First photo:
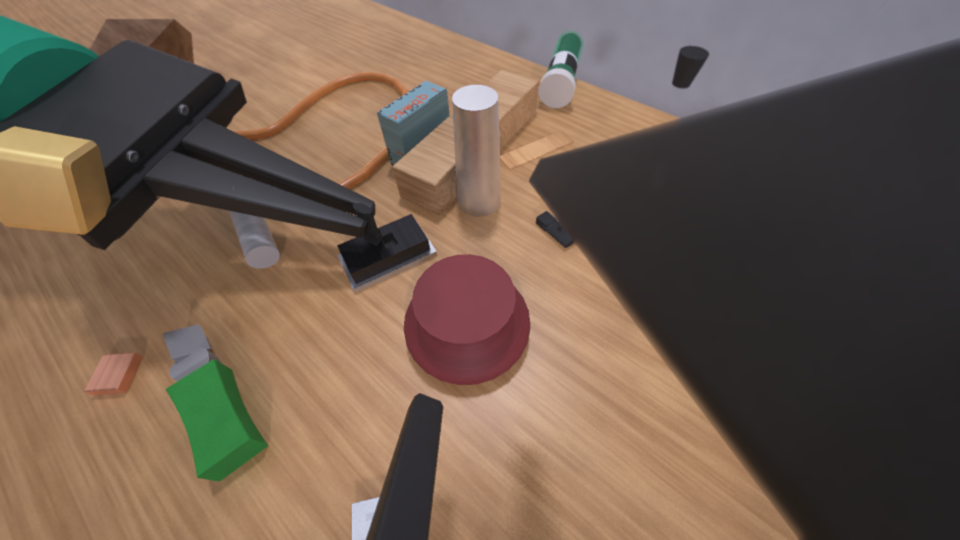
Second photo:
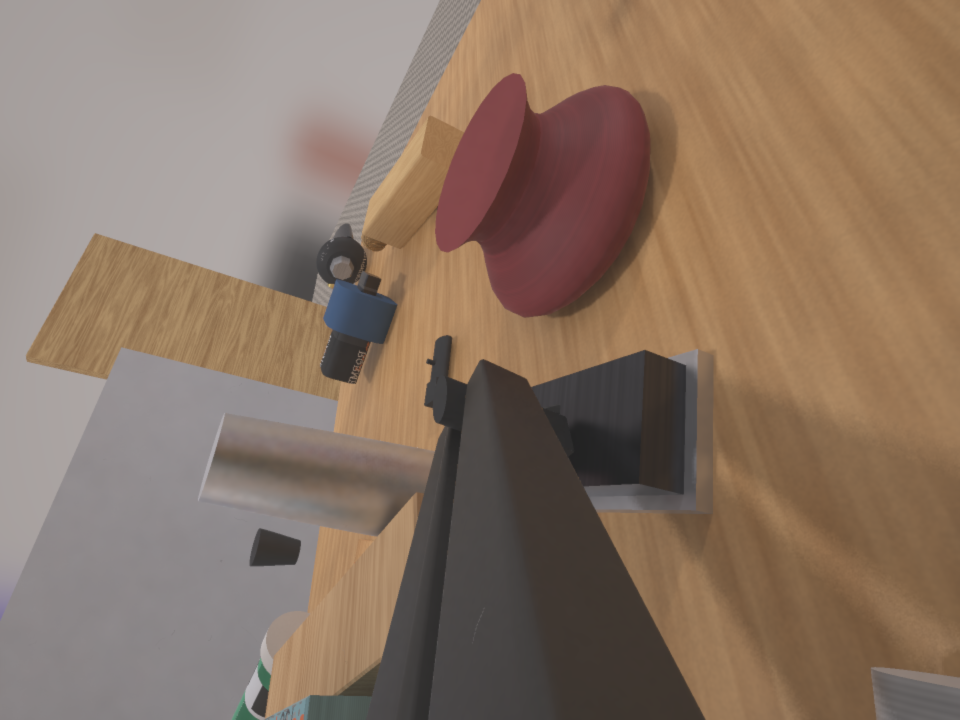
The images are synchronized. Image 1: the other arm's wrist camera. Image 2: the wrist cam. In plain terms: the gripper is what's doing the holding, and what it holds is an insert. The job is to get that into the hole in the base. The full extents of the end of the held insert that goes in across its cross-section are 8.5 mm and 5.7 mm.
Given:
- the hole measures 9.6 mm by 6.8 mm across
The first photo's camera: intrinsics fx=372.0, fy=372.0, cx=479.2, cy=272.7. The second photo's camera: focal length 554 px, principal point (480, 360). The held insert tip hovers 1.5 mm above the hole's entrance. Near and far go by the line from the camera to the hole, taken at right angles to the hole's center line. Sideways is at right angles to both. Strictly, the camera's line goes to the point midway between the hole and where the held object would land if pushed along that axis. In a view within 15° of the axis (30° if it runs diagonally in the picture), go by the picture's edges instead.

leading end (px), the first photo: (373, 239)
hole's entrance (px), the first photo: (389, 240)
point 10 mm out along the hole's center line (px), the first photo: (384, 228)
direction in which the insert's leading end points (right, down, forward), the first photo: [-0.03, 0.51, 0.86]
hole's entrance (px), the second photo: (547, 429)
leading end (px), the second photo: (561, 442)
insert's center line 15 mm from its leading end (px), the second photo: (493, 417)
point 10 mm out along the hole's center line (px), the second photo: (505, 418)
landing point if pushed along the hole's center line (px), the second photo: (568, 444)
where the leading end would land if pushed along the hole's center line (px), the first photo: (374, 241)

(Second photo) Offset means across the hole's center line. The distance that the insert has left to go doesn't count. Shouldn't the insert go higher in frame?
Yes

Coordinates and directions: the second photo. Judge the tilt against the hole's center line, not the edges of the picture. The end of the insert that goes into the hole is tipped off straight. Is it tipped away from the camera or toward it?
toward

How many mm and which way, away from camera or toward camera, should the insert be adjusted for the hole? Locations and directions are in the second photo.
8 mm away from the camera.

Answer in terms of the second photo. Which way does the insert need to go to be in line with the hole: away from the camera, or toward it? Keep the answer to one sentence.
It needs to go away from the camera.

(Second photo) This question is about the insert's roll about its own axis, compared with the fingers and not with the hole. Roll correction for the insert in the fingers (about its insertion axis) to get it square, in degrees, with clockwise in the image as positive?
-16°

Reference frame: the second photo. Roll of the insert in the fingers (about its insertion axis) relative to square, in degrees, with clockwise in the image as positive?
16°

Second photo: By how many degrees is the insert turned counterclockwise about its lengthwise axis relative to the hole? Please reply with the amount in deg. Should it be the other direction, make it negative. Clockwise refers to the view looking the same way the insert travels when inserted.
31

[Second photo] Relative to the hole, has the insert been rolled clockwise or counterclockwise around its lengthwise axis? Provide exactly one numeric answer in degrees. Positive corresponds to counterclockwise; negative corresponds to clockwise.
31
